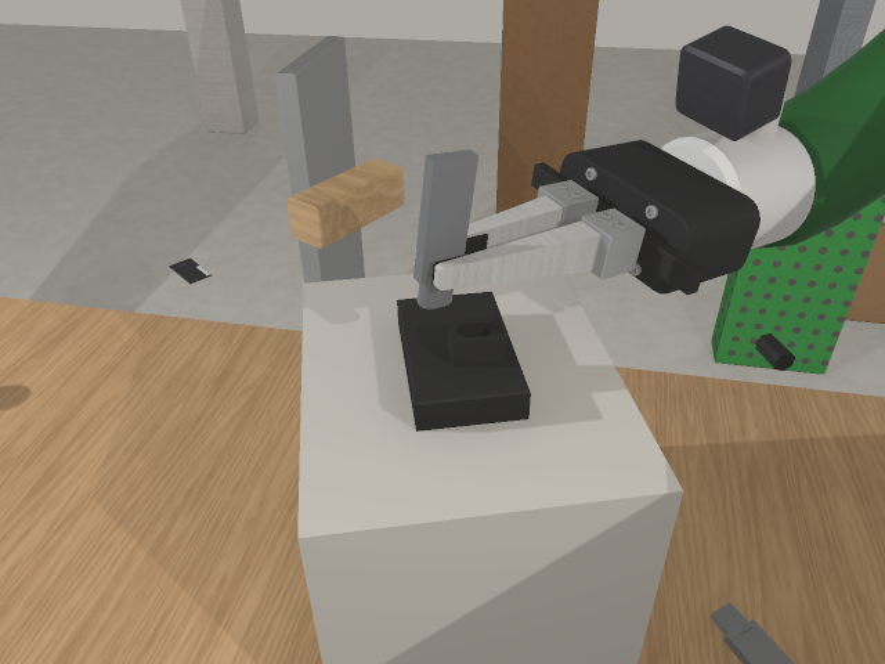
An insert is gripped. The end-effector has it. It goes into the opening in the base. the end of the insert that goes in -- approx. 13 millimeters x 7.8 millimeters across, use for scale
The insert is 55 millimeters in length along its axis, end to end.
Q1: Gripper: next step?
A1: Tilt the insert's tail end 7 degrees left, pivoting on its lower end. Roll it 23 degrees clockwise, as seen from its tail end. Move the insert 15.0 mm right and 2.1 mm toward the camera. Then slide it straight in.
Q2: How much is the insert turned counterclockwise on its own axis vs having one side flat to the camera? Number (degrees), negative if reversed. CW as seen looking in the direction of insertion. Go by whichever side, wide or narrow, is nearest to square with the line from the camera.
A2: 34
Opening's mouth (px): [476, 329]
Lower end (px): [434, 302]
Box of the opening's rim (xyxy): [456, 321, 495, 337]
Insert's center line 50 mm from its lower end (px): [450, 169]
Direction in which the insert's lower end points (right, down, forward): [-0.11, 0.81, 0.57]
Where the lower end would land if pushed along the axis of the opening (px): [434, 326]
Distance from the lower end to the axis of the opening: 15.1 mm
